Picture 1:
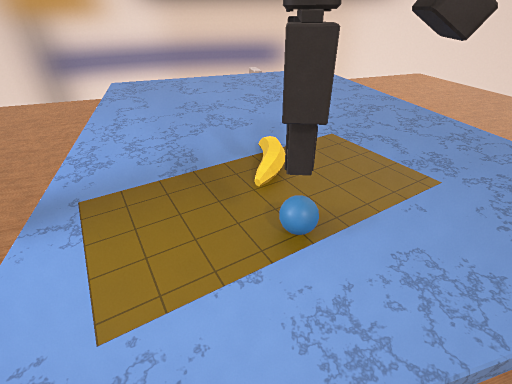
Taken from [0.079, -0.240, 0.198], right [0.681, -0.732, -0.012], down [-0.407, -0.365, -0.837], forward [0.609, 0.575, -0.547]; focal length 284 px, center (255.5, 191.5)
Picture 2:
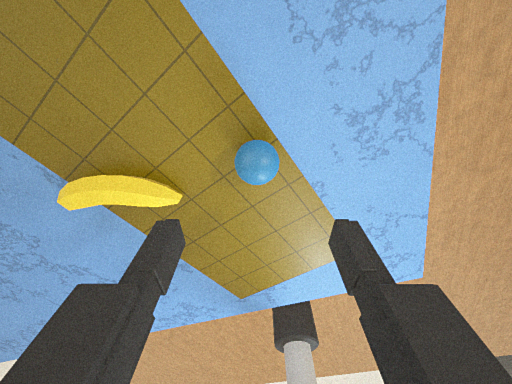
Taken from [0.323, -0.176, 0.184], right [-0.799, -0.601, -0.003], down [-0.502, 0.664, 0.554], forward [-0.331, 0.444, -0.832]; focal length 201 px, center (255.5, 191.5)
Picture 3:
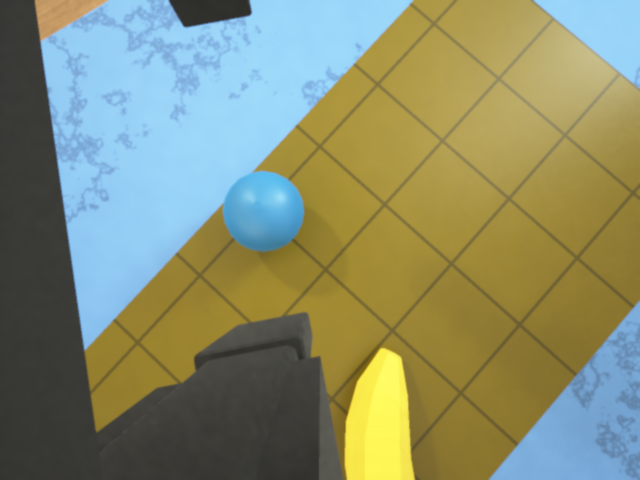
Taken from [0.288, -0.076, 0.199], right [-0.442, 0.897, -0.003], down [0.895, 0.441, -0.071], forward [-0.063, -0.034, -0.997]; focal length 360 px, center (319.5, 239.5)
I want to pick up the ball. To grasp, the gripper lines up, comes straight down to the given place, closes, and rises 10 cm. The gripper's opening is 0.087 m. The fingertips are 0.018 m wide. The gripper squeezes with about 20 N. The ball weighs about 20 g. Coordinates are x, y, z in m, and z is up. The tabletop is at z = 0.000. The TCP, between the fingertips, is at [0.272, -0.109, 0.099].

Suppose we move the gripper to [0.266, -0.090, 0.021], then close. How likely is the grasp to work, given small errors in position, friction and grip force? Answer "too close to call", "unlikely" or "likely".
unlikely

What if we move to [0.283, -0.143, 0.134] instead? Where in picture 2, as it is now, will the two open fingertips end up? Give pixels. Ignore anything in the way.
[167, 233] and [417, 233]

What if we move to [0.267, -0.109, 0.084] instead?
[196, 218] and [328, 218]

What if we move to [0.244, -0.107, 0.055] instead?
[229, 209] and [335, 209]

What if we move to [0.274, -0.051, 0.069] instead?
[161, 244] and [265, 244]
